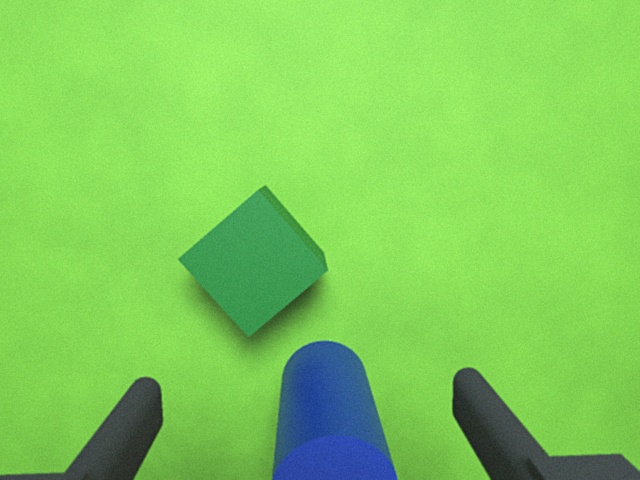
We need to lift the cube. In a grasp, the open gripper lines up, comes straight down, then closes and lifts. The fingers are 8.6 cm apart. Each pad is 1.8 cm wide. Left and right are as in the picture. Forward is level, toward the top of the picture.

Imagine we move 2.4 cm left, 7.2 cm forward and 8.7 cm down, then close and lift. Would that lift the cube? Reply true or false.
false
